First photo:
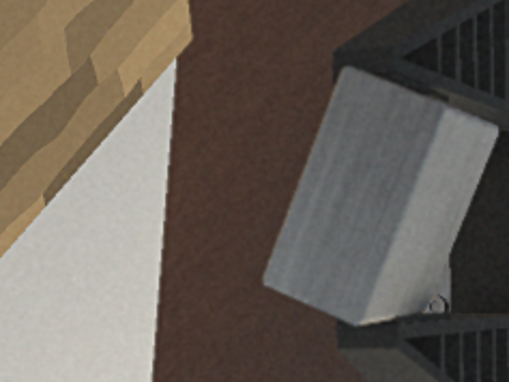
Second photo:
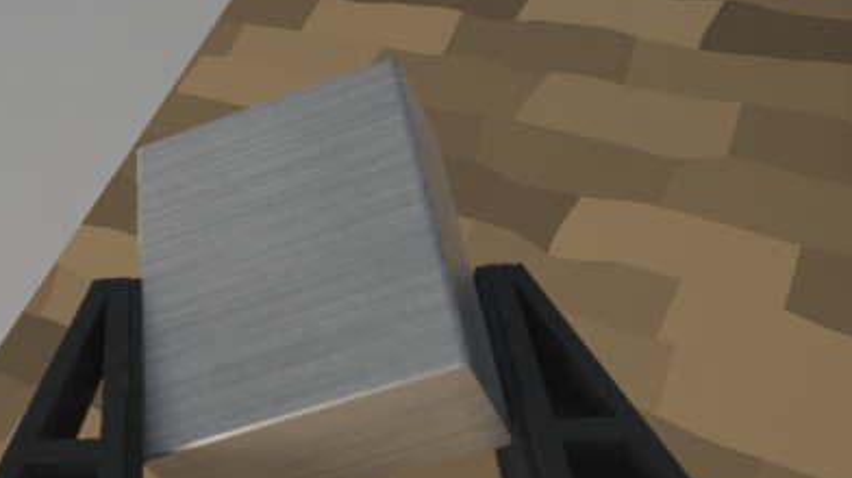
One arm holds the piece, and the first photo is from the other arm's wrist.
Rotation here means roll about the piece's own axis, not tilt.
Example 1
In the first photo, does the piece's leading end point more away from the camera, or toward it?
toward

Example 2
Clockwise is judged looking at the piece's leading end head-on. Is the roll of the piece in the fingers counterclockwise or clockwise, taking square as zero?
clockwise
